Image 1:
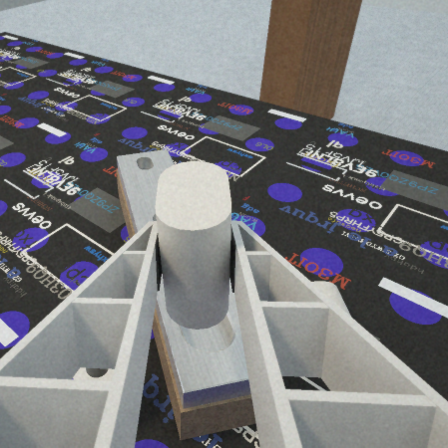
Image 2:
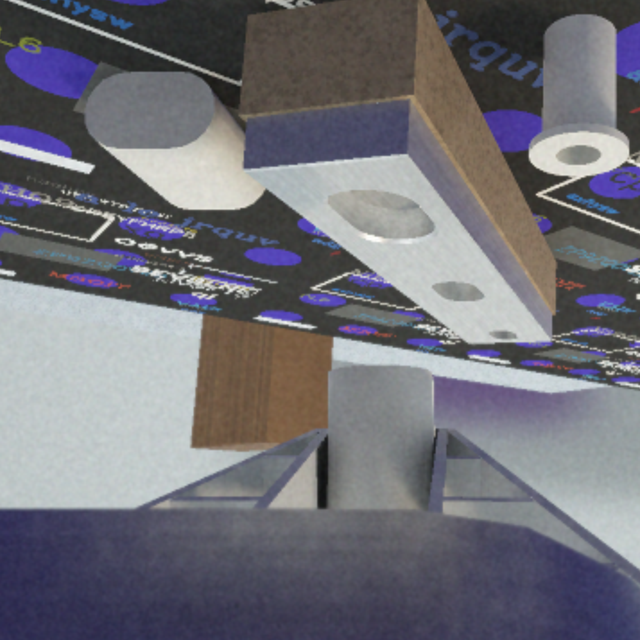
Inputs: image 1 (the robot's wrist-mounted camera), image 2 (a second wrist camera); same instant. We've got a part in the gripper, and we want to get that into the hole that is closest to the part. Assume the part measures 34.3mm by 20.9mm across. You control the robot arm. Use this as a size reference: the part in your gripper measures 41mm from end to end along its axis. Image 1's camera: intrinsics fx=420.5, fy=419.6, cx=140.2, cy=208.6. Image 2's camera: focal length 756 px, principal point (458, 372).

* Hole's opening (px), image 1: (203, 316)
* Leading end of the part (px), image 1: (196, 288)
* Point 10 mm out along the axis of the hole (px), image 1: (204, 302)
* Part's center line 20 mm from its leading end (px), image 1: (195, 245)
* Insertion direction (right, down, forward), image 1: [0.05, 0.79, 0.61]
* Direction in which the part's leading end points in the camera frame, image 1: [0.11, 0.80, 0.60]
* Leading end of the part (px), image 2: (383, 378)
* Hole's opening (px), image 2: (383, 219)
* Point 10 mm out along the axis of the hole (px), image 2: (381, 257)
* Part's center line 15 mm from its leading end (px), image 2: (383, 449)
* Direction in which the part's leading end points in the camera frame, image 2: [-0.02, -0.99, 0.16]
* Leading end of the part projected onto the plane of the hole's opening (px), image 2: (393, 183)
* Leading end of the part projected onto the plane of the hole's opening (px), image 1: (193, 360)
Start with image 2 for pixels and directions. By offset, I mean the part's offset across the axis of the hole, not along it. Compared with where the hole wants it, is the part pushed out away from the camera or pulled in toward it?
Pulled in
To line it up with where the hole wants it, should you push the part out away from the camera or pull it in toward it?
Push out
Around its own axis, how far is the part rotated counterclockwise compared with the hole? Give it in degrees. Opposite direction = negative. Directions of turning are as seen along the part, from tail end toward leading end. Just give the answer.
-16
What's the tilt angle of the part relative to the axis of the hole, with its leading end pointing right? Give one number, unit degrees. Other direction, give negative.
-3
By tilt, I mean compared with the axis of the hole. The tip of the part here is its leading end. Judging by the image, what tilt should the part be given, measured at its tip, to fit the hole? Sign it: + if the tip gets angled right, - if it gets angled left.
3°
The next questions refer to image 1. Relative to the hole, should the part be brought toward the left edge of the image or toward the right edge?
It should be brought toward the right edge.
